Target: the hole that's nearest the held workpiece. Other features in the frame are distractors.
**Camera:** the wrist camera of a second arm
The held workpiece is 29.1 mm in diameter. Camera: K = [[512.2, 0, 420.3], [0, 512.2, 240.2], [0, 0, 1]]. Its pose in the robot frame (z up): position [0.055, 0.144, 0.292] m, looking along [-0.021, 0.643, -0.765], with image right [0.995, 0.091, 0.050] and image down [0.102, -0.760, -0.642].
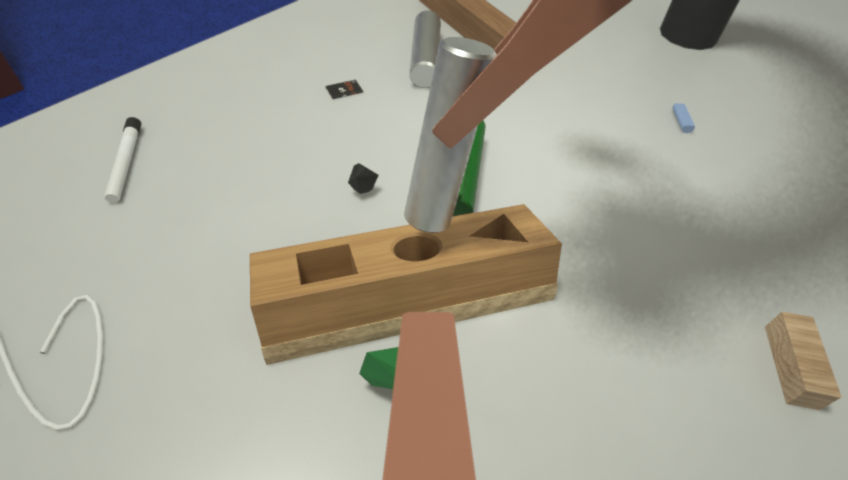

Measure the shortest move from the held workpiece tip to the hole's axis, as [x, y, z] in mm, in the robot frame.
[-7.2, 1.0, -1.1]

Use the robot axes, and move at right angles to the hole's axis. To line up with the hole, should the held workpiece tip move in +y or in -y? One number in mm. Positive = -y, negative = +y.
-1.0

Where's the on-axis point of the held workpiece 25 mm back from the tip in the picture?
[435, 185]

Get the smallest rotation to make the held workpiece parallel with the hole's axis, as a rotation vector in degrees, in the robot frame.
[-2, -13, 3]

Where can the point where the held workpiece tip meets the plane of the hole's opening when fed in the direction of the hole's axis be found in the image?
[427, 247]

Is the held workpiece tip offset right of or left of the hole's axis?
right

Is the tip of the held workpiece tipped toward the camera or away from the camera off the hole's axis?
away

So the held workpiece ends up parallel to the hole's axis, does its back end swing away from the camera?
yes

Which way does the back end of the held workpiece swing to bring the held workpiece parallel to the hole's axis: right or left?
left

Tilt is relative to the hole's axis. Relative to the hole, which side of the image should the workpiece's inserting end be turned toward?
Right

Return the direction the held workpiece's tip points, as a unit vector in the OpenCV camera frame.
[-0.19, 0.79, 0.58]

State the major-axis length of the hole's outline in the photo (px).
46 px

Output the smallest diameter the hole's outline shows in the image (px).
26 px

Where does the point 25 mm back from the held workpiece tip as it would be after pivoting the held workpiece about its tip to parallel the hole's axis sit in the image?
[425, 183]

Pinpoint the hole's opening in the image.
[416, 246]

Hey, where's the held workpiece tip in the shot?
[426, 220]

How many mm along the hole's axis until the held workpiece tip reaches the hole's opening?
20.1 mm

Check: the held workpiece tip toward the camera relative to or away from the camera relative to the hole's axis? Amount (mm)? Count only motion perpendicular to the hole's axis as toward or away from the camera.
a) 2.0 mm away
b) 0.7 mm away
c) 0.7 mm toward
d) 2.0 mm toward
d

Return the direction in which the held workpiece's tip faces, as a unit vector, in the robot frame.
[-0.12, -0.24, -0.96]
